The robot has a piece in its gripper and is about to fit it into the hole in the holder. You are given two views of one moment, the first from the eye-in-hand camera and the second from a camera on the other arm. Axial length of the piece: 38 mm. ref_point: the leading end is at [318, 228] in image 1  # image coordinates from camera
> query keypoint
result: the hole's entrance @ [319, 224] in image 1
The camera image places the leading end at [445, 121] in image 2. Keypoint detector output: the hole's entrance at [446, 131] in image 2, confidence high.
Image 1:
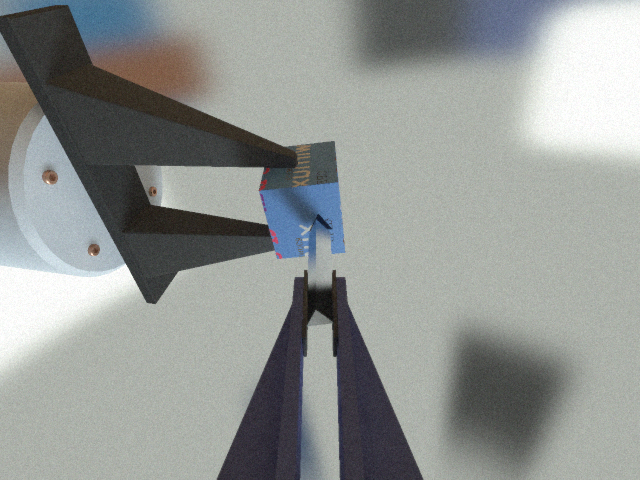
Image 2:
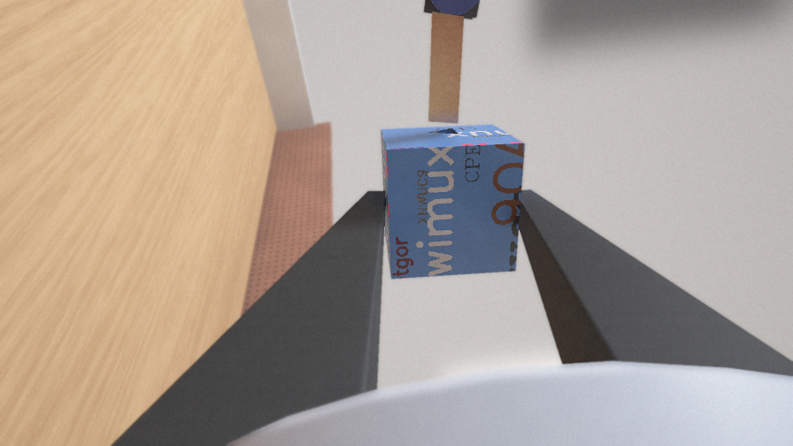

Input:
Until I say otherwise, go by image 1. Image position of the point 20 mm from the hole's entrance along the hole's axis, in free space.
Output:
[320, 263]
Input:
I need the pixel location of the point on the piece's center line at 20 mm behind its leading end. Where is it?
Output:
[318, 271]
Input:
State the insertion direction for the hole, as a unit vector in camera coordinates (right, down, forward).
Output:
[0.00, -0.64, 0.77]
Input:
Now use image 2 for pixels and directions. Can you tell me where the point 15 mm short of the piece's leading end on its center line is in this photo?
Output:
[448, 58]
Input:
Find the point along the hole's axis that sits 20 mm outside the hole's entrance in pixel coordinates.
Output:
[446, 47]
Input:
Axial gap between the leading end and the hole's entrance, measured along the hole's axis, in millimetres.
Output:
2.6 mm
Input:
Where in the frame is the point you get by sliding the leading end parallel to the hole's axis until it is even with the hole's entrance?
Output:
[445, 131]
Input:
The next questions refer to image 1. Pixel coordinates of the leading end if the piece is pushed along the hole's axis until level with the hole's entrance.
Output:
[318, 224]
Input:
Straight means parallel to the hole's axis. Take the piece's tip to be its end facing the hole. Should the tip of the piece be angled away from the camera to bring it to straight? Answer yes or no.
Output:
yes
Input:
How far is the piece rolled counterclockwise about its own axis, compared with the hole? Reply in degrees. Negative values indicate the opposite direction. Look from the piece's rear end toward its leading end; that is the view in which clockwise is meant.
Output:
3.8
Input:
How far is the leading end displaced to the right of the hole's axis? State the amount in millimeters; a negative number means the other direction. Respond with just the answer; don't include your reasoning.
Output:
-0.6
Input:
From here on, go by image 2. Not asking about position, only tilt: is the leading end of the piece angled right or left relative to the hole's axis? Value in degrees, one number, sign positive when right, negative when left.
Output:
-2.1
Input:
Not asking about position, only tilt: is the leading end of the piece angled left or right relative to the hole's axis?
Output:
Left
